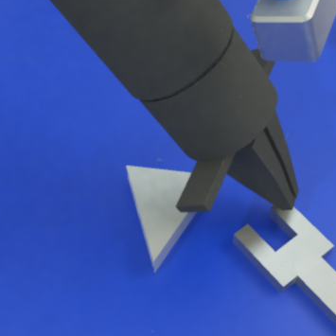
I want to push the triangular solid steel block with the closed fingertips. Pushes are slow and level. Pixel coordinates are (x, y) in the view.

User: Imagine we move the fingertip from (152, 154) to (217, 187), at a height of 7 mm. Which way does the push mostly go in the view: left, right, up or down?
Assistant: right

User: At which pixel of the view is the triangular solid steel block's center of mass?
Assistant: (165, 205)

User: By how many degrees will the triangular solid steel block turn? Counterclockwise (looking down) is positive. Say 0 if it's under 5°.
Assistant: -17
